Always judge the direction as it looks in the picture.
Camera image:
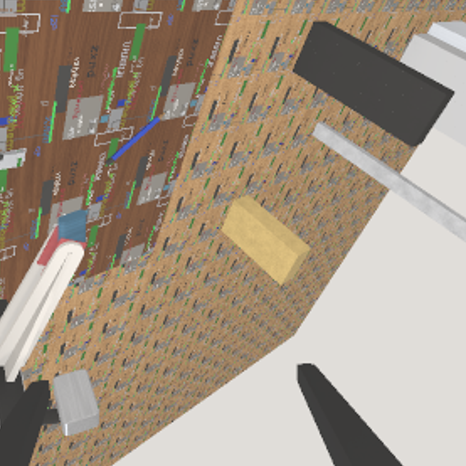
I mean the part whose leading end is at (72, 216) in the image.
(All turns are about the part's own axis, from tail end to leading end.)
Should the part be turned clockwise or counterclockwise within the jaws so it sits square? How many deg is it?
Clockwise, 19°
